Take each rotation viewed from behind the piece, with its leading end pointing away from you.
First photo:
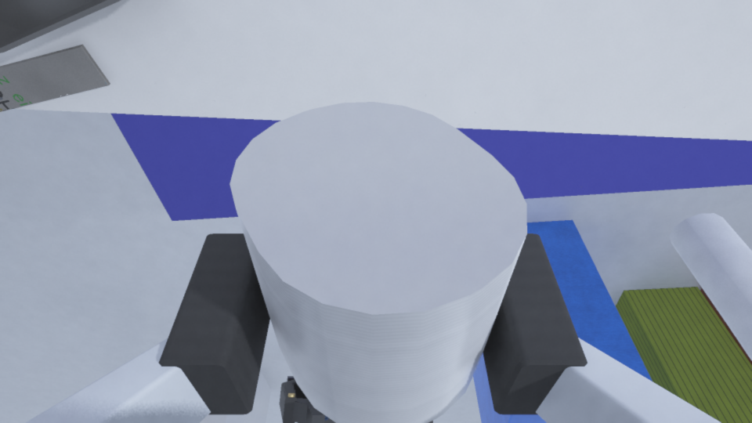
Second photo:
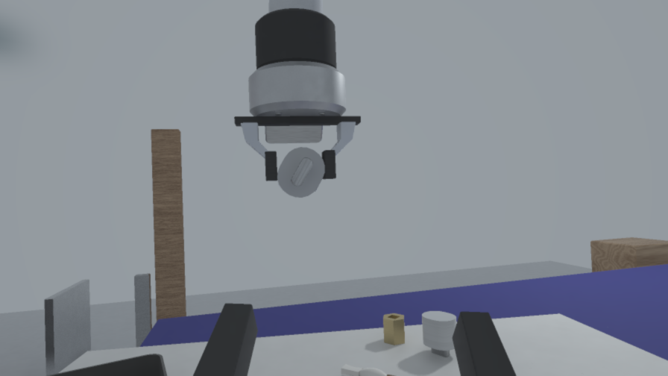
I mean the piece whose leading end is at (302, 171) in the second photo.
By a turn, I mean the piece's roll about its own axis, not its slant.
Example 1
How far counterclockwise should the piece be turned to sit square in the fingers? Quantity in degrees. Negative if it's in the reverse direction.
-31
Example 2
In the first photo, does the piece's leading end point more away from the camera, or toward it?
away
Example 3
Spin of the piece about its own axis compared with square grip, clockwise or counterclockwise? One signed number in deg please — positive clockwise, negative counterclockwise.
-31
